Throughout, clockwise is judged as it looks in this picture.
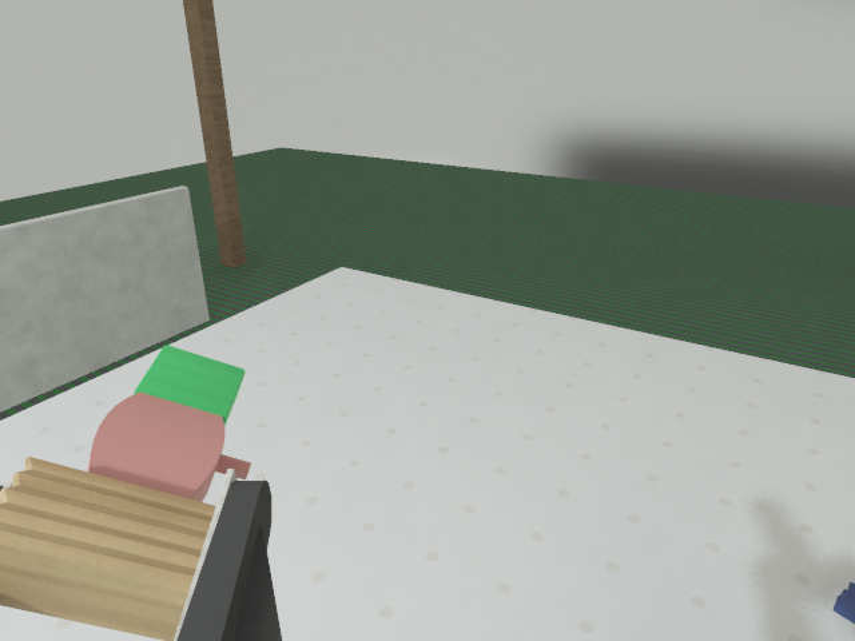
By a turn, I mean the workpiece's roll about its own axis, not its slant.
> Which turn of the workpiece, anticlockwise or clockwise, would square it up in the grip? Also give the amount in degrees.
anticlockwise, 23 deg

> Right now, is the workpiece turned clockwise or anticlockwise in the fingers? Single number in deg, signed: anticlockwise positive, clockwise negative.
-23

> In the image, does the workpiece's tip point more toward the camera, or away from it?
away
